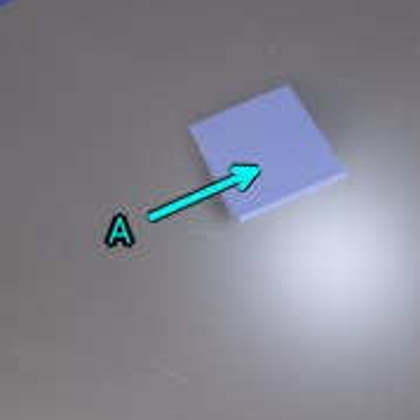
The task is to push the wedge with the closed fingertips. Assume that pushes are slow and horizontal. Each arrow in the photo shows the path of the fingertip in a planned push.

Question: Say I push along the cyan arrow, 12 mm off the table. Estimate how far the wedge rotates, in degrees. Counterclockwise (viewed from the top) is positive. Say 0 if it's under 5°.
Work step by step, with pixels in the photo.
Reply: The push goes from (151, 216) to (254, 170).
In the photo, it goes mostly right.
The center of mass is at (270, 163).
The push's line passes through the center of mass.
Pushing right, through the center of mass, slides it with almost no turn.
Answer: 0
